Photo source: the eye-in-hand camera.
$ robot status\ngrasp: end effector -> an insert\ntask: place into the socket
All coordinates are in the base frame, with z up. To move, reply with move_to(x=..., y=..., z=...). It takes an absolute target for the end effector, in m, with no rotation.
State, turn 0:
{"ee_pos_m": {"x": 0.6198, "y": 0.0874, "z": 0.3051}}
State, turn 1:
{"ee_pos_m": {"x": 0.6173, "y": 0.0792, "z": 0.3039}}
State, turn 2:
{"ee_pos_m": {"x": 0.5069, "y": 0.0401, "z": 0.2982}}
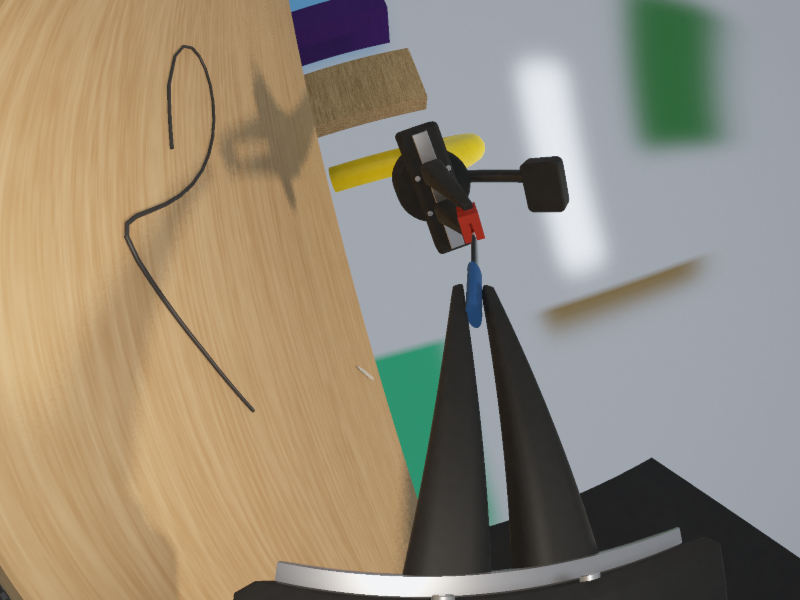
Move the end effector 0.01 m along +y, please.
move_to(x=0.5069, y=0.0501, z=0.2982)
